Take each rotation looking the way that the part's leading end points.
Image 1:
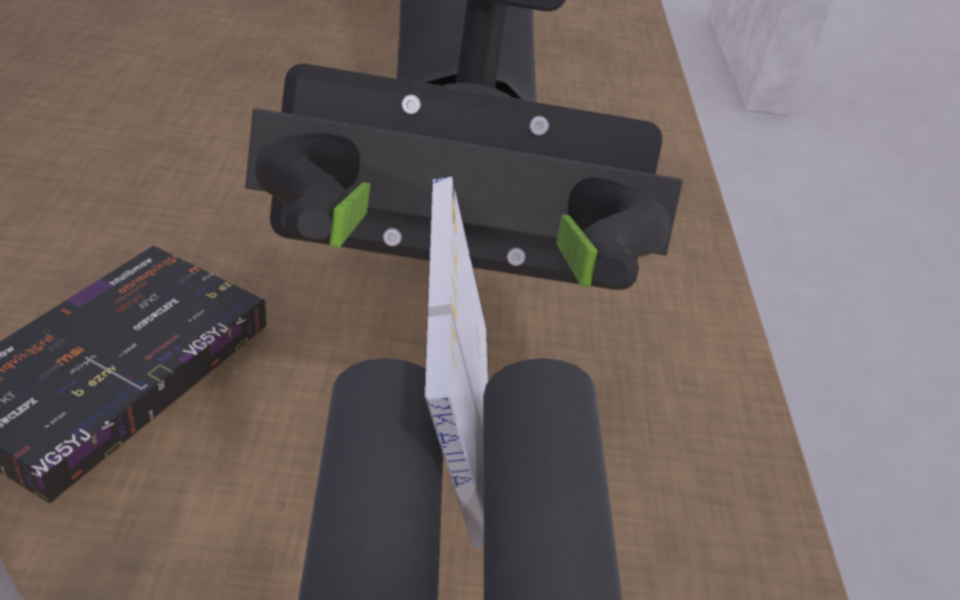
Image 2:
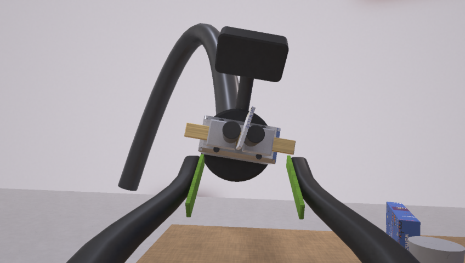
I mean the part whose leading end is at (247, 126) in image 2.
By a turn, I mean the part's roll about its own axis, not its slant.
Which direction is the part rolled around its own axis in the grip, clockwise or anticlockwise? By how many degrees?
9 degrees anticlockwise
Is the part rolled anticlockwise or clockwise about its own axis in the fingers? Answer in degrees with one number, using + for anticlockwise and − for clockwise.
9
